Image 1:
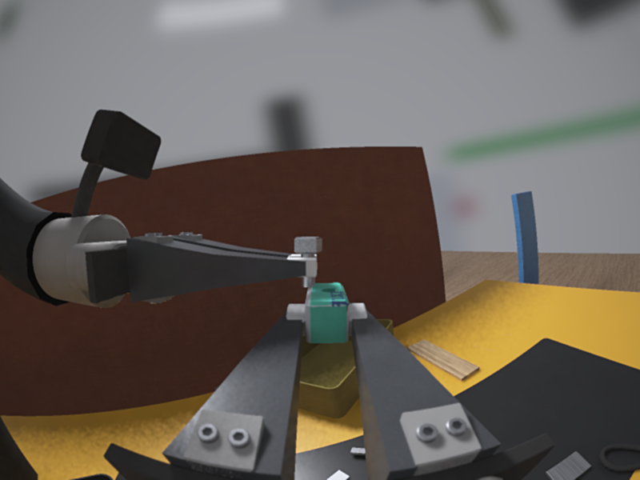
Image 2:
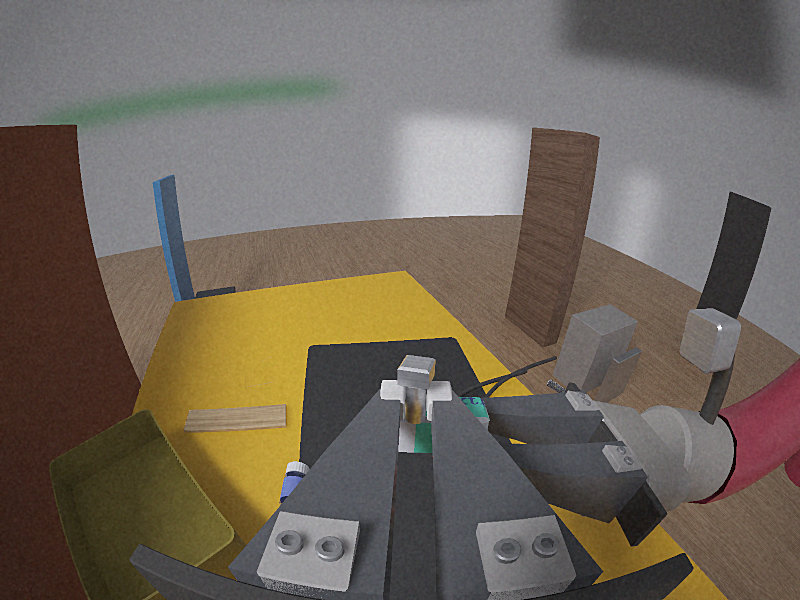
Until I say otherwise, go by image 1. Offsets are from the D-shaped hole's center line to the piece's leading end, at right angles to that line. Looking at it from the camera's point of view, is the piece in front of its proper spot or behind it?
behind
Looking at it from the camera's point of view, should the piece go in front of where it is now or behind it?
front
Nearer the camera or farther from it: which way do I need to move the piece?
Nearer the camera.
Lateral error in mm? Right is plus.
-12 mm
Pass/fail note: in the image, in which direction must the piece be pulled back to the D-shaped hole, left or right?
Right
